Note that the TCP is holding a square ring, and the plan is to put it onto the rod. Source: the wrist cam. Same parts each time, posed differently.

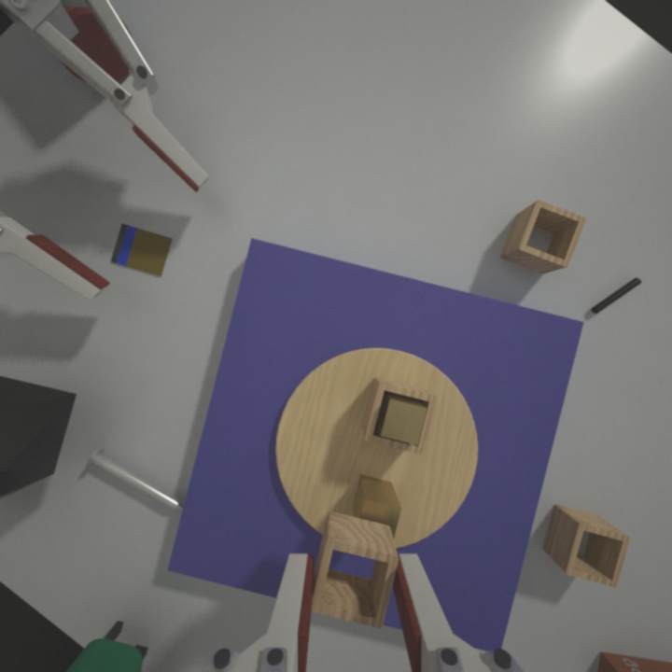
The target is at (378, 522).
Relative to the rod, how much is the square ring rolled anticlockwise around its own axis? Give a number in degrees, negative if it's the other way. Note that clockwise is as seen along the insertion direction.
+1.0
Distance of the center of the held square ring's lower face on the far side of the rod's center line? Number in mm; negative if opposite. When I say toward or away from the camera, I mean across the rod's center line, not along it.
+10
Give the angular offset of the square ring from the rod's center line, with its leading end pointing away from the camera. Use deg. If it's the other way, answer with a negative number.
+0.1
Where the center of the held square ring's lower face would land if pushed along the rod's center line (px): (352, 546)

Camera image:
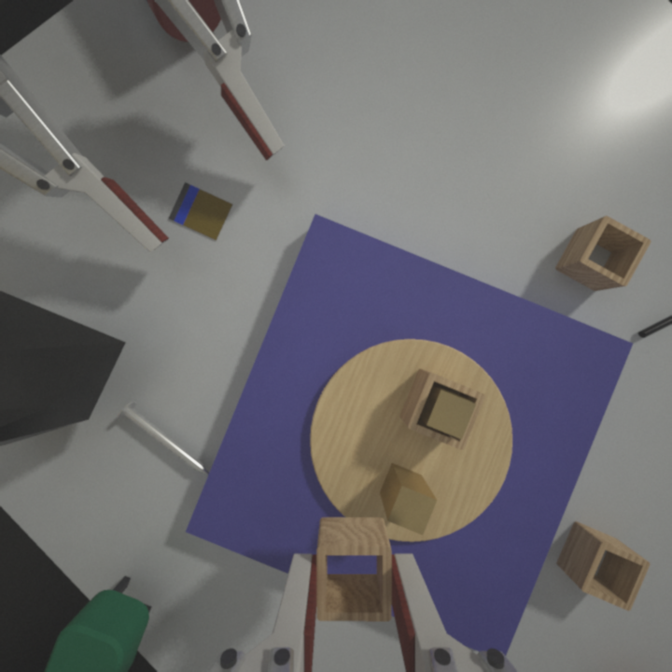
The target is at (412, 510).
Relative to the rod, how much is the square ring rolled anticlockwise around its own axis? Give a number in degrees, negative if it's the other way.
+22.2
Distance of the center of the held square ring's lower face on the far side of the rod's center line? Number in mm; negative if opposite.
+10
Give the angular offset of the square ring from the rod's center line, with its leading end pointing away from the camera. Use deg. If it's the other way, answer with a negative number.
+0.2
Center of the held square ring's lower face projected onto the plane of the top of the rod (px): (351, 547)
